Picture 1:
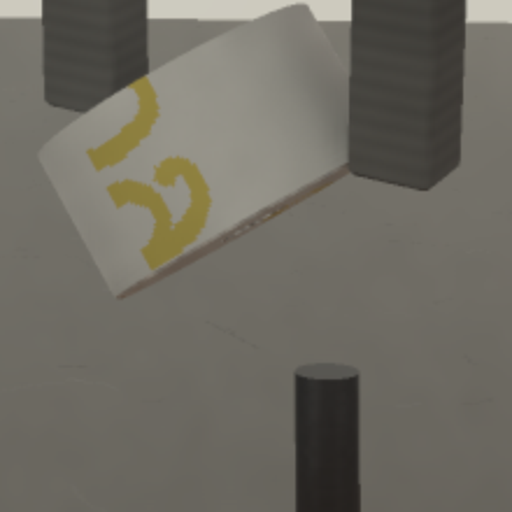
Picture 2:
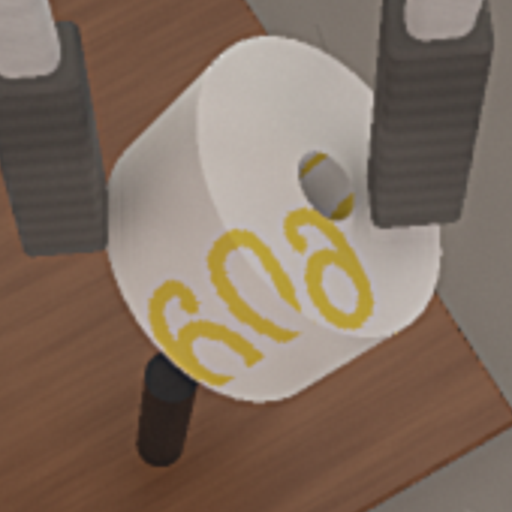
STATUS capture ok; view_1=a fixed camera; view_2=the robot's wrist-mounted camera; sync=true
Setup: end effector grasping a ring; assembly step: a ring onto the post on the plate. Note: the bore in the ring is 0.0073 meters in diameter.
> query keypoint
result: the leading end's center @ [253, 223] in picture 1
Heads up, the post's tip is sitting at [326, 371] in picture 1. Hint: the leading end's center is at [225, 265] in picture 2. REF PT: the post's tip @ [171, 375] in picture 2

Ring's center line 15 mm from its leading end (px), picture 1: [180, 93]
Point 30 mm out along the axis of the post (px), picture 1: [324, 77]
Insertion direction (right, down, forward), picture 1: [0.01, 1.00, 0.04]
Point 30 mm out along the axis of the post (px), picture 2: [192, 256]
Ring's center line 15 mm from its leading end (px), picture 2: [316, 193]
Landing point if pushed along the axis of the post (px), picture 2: [211, 326]
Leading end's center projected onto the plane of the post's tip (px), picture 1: [254, 378]

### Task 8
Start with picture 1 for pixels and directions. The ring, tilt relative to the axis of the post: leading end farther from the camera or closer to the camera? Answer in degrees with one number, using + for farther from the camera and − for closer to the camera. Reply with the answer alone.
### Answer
-12

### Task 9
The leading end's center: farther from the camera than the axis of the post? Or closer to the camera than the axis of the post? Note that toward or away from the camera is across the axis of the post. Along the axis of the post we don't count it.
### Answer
Closer

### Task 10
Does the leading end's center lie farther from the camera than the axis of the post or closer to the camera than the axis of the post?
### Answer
Closer

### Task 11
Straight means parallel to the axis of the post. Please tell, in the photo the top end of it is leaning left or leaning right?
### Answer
left

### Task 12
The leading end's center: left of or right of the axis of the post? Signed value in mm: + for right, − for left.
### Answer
-7.3

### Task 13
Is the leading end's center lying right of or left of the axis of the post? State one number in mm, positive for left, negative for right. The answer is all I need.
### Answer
7.3
